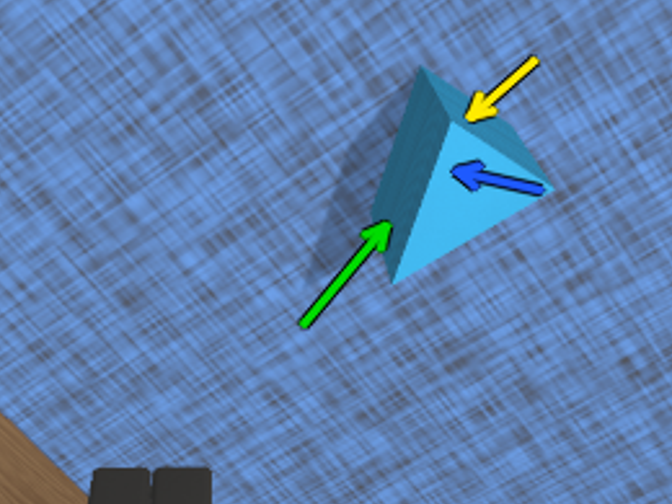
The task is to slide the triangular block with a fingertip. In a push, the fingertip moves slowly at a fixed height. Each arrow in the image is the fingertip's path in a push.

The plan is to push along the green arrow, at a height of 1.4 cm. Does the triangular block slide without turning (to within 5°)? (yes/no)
yes
